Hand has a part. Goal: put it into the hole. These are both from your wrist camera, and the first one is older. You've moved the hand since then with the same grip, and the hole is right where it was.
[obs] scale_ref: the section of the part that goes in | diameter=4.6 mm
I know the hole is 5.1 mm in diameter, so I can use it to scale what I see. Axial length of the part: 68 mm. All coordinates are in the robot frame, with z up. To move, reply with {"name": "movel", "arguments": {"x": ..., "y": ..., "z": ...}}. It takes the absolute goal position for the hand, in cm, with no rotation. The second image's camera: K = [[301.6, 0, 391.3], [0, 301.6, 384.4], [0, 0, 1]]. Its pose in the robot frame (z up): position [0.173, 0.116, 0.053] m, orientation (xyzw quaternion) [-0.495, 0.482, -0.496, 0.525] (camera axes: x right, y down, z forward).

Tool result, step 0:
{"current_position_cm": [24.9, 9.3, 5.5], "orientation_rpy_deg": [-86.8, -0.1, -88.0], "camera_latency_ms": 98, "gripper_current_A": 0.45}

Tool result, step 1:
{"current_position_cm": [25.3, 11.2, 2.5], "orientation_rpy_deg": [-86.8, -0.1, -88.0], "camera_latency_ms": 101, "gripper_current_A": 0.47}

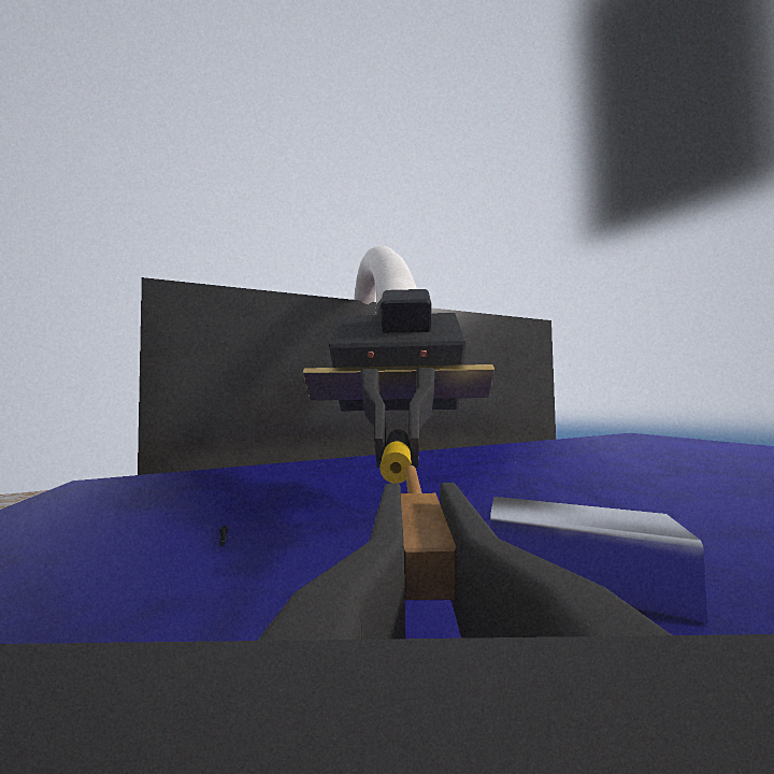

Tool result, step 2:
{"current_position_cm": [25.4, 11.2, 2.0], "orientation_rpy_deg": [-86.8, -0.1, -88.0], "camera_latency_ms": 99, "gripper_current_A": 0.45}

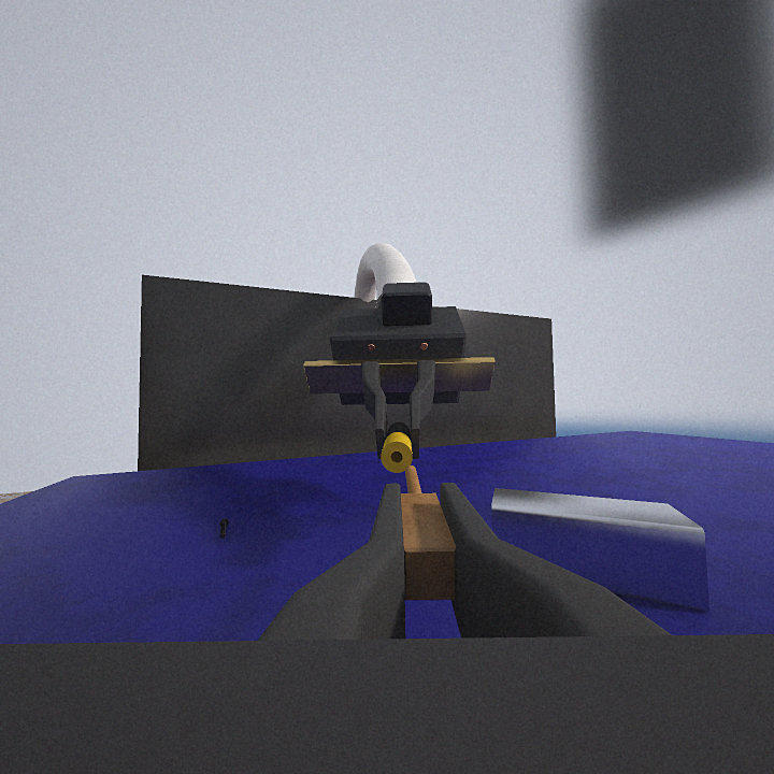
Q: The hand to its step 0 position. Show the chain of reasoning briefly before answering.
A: Now at [25.4, 11.2, 2.0]
Move by [-0.5, -1.9, 3.5]
x: 25.4 - 0.5 = 24.9
y: 11.2 - 1.9 = 9.3
z: 2.0 + 3.5 = 5.5
So: {"name": "movel", "arguments": {"x": 24.9, "y": 9.3, "z": 5.5}}
